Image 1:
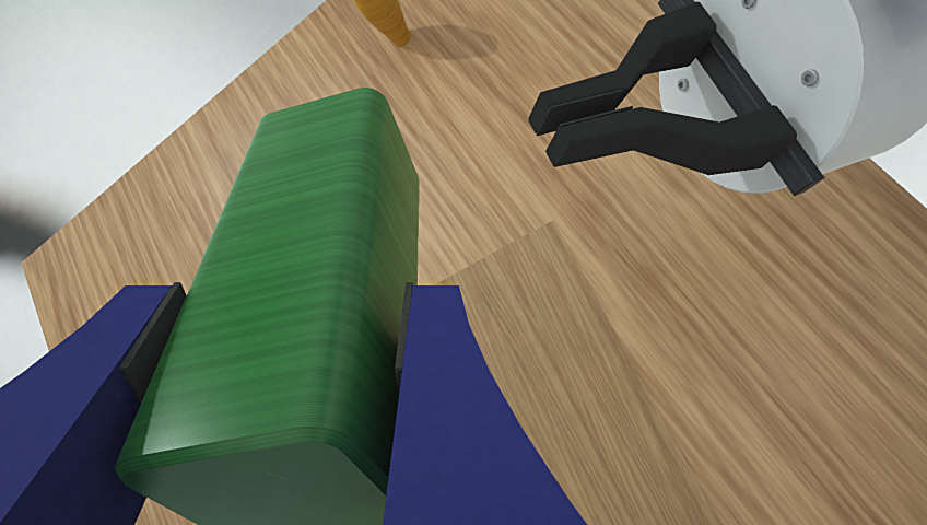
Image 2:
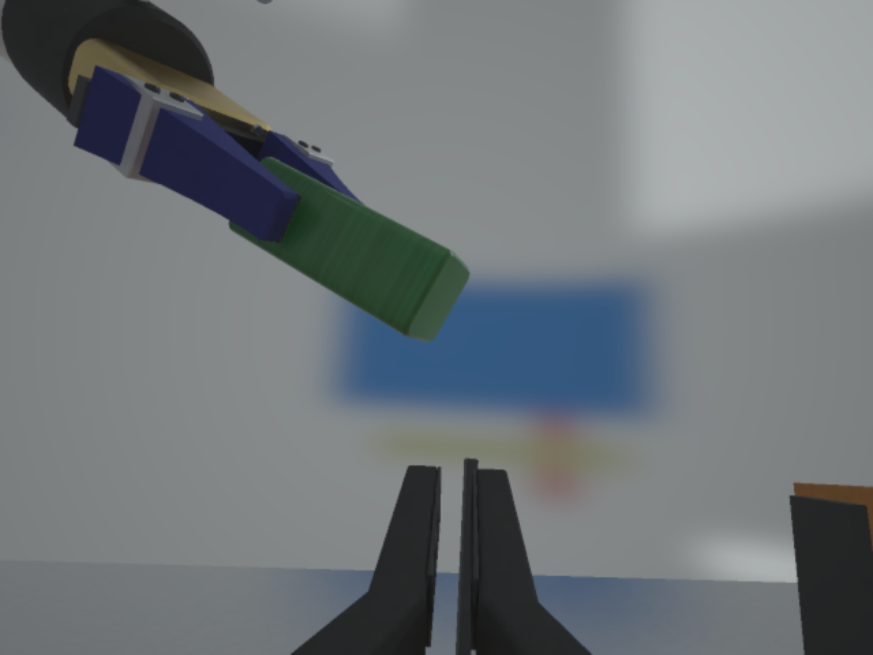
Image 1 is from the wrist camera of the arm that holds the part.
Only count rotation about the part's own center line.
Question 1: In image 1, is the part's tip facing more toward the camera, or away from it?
Away

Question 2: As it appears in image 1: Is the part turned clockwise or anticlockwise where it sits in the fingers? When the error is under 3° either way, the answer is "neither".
Anticlockwise
